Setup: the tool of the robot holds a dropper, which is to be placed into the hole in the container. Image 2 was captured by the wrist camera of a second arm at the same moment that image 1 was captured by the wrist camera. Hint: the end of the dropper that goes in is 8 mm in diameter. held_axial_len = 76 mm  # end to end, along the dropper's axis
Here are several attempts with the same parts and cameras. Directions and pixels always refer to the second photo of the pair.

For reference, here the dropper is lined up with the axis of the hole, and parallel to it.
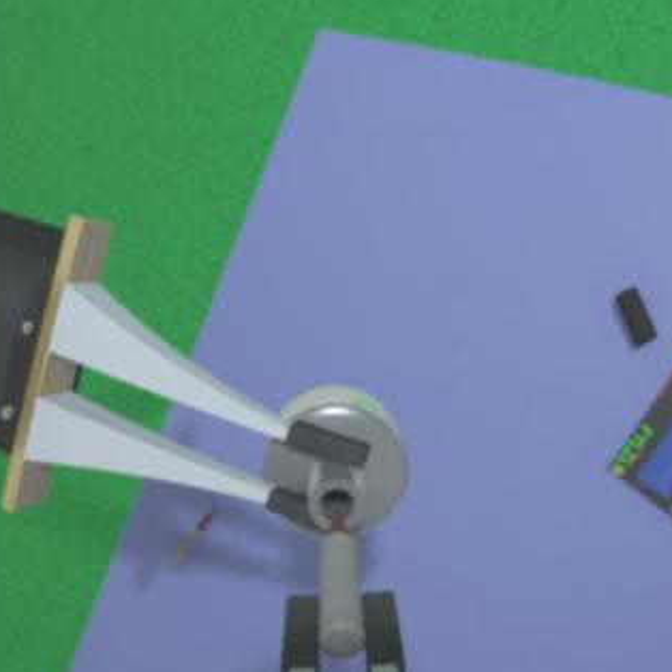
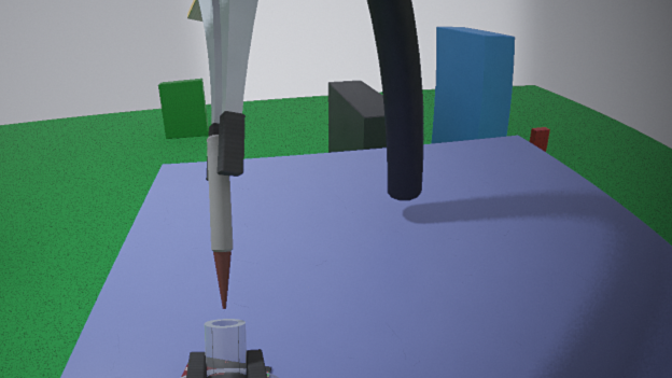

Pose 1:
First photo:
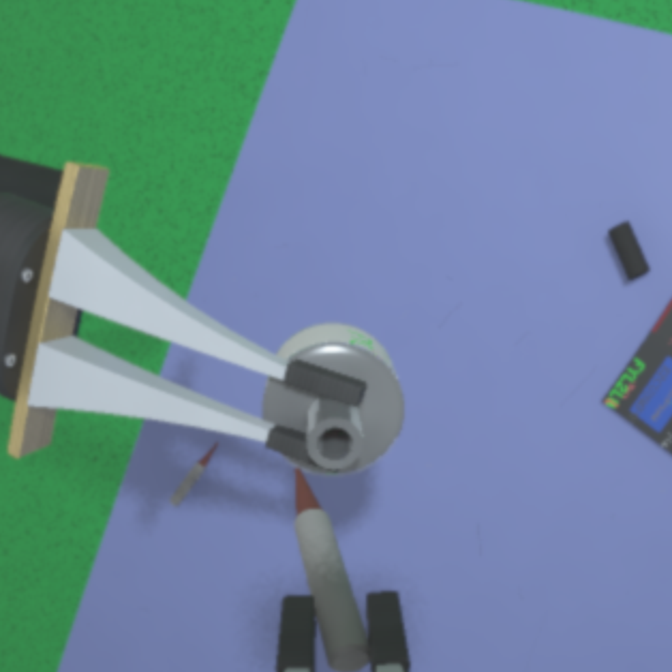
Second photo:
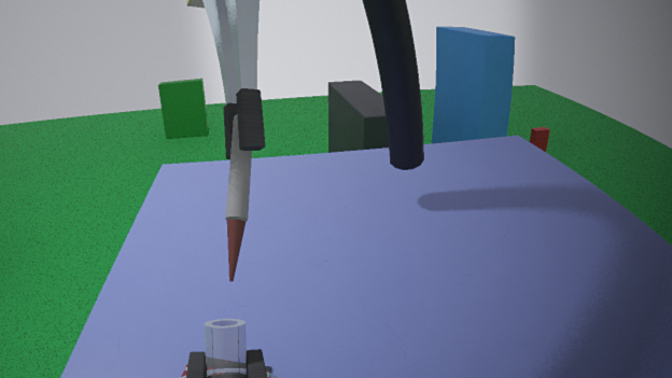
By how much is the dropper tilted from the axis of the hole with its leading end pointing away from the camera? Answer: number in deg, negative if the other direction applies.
-13
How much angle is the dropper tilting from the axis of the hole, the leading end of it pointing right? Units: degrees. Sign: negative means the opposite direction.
-7
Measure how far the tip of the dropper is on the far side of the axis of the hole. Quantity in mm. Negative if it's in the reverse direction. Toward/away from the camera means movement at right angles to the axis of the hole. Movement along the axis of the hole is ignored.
-10.7
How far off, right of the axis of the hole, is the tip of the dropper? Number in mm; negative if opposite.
+3.2
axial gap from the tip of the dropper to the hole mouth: 19.7 mm
